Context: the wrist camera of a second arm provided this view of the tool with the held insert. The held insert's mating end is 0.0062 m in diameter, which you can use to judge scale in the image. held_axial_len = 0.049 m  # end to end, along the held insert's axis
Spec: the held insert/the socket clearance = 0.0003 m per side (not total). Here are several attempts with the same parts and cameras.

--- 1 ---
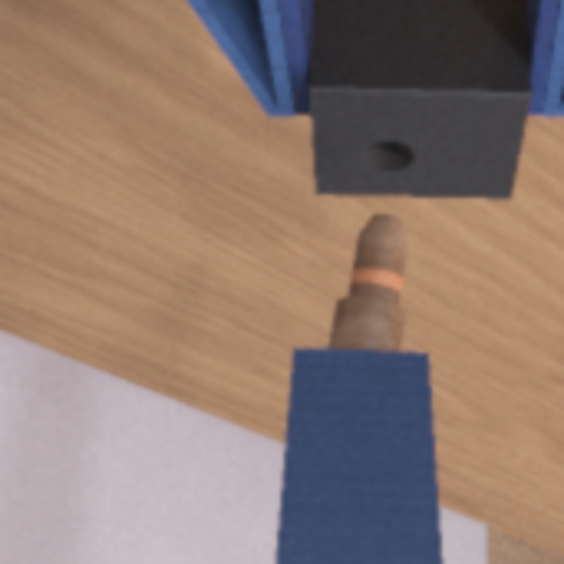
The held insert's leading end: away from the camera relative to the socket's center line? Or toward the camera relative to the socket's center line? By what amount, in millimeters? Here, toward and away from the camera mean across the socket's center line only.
toward, 3 mm
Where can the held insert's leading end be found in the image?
x=387, y=219
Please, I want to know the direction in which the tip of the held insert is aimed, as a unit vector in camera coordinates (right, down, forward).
[0.16, -0.96, 0.21]

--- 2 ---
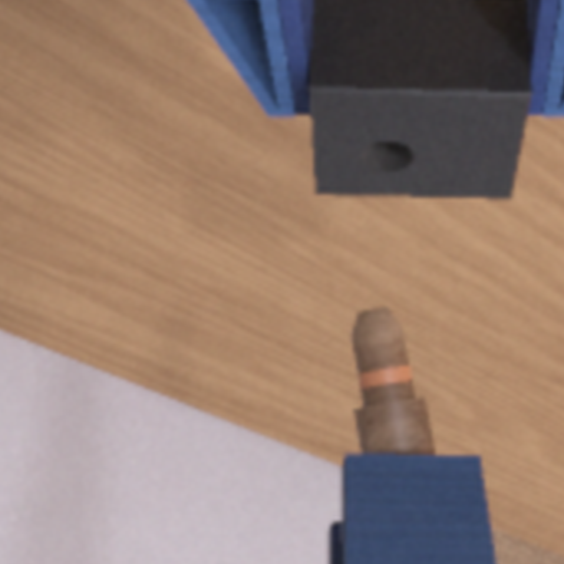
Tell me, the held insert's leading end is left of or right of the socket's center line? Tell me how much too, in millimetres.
left, 2 mm
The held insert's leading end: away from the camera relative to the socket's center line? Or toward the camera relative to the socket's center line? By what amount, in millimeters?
toward, 2 mm
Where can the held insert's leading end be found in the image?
x=372, y=310
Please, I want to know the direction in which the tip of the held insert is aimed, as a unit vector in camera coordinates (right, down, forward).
[-0.18, -0.98, 0.07]

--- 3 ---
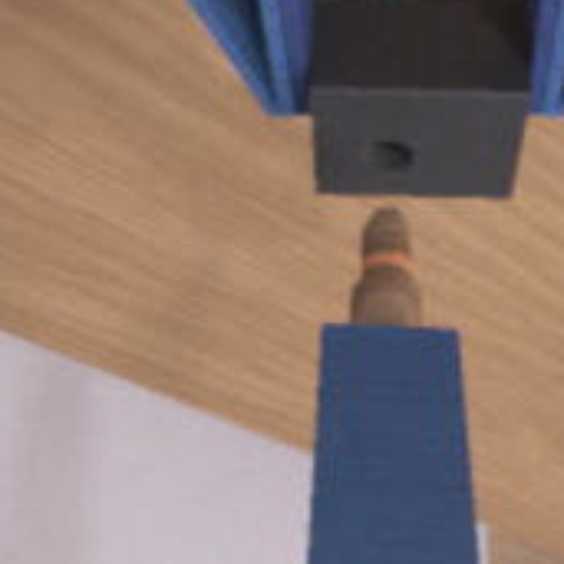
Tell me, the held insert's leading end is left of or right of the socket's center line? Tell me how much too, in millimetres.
0 mm
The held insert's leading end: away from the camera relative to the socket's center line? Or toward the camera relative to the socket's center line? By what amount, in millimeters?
0 mm
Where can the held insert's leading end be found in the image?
x=387, y=214
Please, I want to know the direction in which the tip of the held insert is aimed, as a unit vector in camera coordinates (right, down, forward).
[0.00, -0.89, 0.46]
